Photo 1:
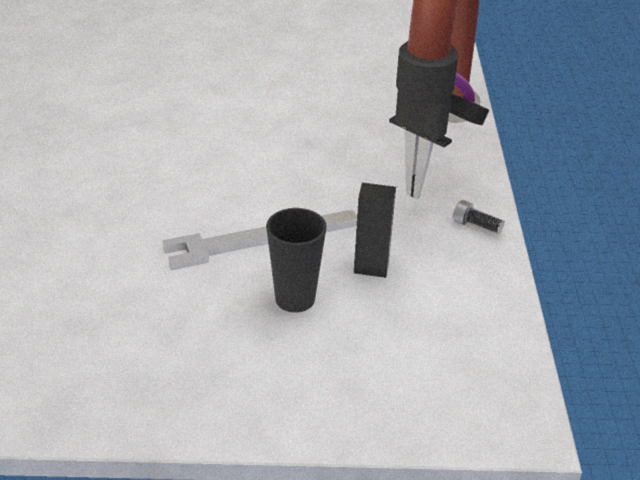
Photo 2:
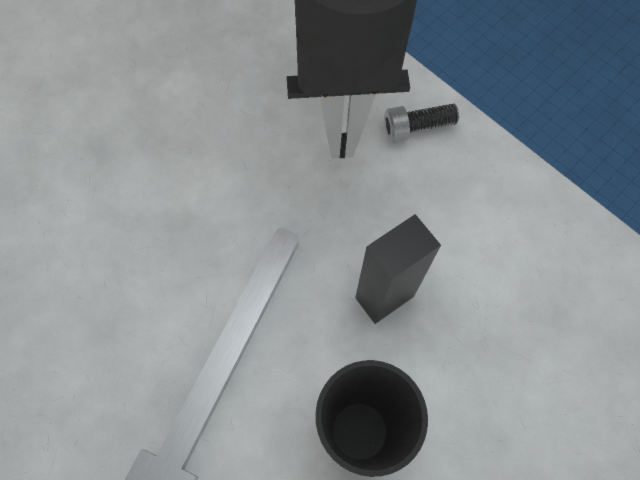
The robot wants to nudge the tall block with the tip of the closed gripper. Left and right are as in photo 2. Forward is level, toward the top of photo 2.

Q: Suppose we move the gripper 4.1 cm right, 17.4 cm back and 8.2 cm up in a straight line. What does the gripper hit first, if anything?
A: The tall block
